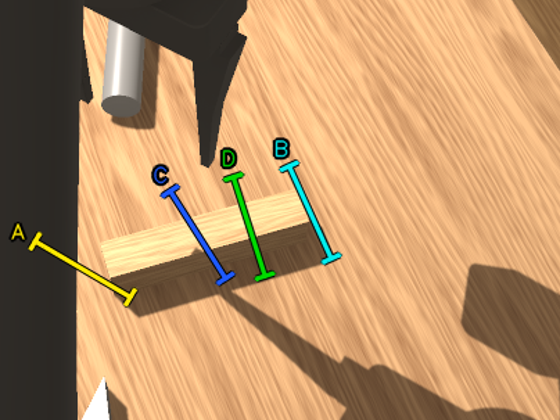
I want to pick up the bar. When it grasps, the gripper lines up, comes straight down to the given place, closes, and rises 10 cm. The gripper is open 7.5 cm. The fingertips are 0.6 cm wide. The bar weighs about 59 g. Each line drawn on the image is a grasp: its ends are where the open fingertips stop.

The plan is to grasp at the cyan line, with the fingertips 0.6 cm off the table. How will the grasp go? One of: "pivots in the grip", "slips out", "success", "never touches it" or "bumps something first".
never touches it
